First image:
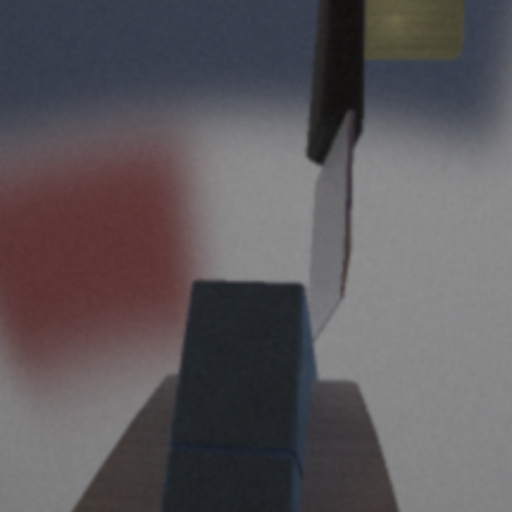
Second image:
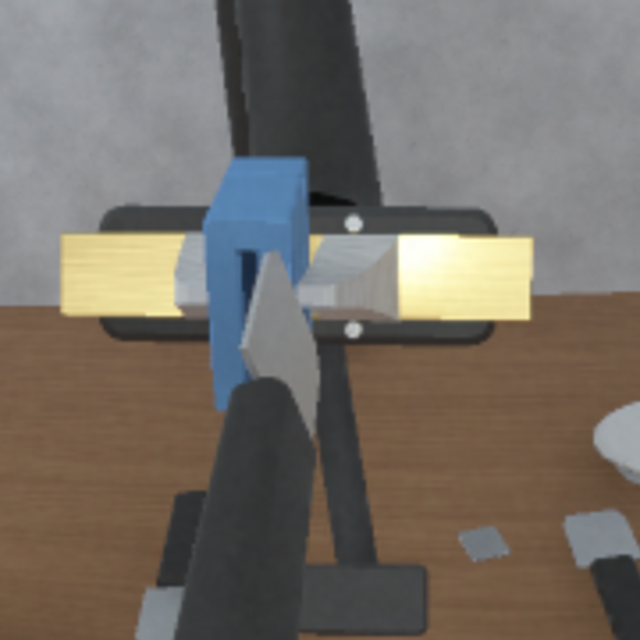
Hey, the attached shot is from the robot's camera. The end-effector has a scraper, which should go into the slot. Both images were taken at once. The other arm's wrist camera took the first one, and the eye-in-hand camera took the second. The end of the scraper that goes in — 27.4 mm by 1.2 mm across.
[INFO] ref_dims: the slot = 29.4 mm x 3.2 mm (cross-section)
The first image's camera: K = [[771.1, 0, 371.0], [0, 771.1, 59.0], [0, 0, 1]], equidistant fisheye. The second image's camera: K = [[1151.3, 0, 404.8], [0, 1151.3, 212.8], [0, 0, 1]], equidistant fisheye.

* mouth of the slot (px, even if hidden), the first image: [263, 343]
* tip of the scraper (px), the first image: [325, 322]
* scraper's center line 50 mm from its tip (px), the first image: [334, 125]
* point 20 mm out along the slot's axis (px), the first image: [272, 250]
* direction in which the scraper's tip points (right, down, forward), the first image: [-0.01, 0.70, -0.71]
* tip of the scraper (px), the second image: [295, 298]
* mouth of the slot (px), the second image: [251, 320]
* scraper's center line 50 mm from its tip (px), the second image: [270, 444]
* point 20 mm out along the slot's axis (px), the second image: [238, 366]
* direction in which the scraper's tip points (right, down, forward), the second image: [-0.01, -0.38, 0.92]
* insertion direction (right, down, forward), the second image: [0.00, -0.35, 0.94]
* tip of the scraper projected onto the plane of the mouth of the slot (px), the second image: [299, 278]
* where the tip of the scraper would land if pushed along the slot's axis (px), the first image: [324, 367]
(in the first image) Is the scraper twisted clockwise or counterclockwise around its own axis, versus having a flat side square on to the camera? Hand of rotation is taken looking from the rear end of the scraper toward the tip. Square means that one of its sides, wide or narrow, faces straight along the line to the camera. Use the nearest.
counterclockwise
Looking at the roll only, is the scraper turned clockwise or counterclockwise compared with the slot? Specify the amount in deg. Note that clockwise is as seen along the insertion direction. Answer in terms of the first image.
counterclockwise, 18°
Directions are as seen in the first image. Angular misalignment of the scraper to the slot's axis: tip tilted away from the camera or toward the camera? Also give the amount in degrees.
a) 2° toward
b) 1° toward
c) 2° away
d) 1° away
c
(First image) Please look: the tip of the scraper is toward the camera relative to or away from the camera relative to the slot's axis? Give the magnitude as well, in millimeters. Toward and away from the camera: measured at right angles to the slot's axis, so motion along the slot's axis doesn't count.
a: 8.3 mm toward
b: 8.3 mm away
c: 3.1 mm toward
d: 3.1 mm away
b
